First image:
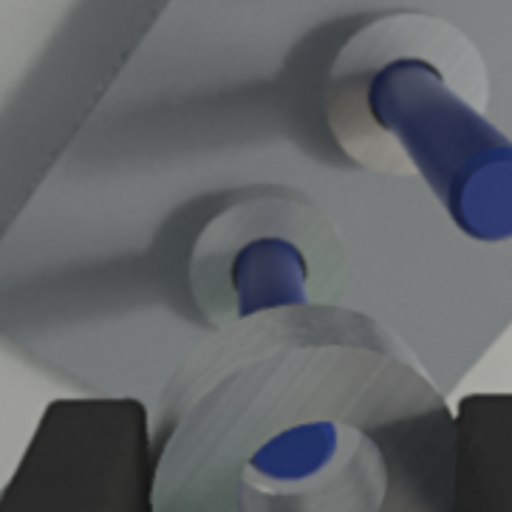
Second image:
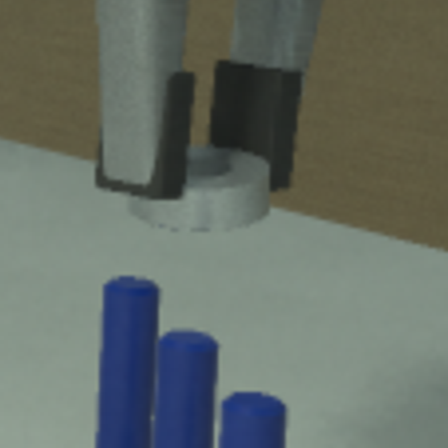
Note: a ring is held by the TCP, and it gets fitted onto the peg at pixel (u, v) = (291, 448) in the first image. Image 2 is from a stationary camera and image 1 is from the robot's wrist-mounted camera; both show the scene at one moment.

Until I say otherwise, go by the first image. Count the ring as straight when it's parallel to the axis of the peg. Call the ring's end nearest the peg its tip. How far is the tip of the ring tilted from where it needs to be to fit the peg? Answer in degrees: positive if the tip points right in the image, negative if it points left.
-7°
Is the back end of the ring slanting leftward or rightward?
It slants rightward.
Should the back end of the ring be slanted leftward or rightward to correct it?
It should be slanted leftward.
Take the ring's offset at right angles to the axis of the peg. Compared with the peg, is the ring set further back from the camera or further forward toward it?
Further forward
